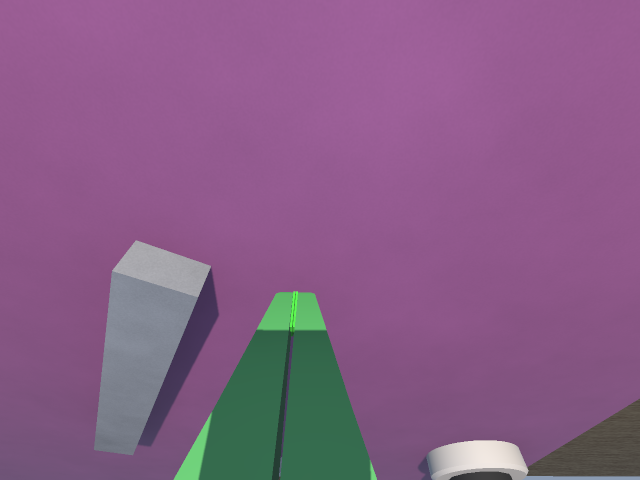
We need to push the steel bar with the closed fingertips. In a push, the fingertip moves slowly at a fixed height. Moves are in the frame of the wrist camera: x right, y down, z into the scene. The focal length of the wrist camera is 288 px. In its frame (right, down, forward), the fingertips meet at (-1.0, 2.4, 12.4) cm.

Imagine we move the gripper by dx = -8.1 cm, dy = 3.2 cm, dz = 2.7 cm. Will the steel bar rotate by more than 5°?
Yes.

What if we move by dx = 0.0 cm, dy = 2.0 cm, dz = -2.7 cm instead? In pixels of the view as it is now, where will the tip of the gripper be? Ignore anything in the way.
(290, 372)

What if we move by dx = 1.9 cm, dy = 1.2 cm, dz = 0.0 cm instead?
(340, 323)
